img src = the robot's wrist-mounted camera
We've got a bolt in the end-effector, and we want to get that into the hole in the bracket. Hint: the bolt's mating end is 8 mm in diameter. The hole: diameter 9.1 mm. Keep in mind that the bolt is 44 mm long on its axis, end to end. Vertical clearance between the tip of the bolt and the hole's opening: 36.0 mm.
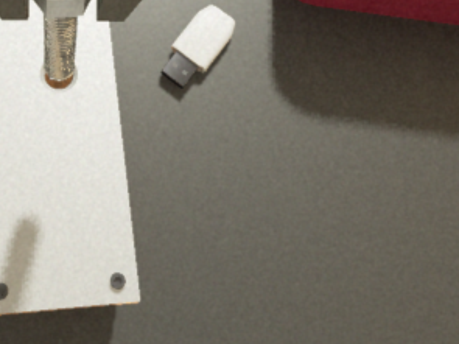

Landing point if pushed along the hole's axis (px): (59, 99)
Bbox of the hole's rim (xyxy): [43, 59, 73, 88]

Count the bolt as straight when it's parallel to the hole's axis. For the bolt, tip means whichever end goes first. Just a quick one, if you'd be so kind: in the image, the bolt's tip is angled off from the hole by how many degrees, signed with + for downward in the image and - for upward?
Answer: +9°

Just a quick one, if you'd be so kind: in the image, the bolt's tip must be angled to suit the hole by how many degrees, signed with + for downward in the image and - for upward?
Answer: -9°
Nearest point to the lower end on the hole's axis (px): (58, 36)
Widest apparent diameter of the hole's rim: 30 px
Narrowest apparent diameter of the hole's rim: 29 px
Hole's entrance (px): (58, 73)

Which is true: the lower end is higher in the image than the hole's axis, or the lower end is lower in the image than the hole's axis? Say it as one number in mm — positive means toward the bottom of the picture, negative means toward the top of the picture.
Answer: 8.0

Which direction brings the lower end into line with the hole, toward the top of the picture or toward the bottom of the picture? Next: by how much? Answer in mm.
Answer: Up, 8.0 mm
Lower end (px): (59, 66)
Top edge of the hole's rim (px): (58, 59)

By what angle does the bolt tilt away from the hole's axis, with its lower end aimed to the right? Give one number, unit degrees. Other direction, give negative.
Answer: -1
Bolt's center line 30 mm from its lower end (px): (61, 5)
